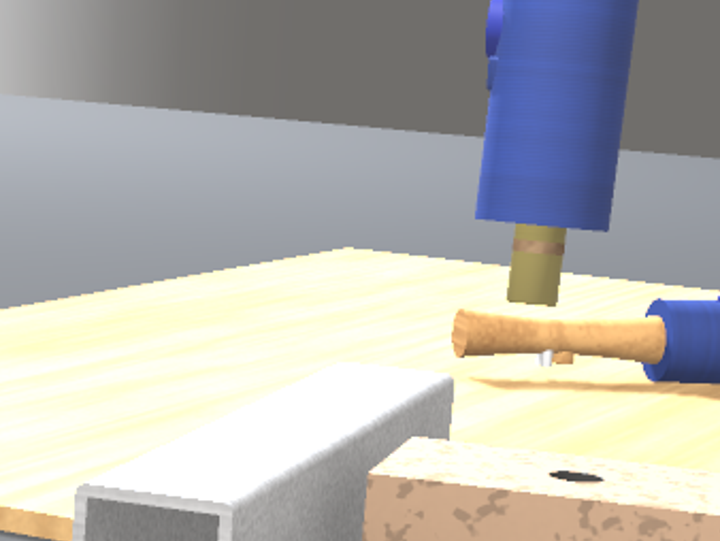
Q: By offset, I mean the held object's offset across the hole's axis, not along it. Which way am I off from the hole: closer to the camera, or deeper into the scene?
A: Deeper into the scene.

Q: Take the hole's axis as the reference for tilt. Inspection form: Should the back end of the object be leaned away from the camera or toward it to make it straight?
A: The back end should be leaned 5.0° toward the camera.

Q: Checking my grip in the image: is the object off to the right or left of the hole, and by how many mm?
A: Left, 6.2 mm
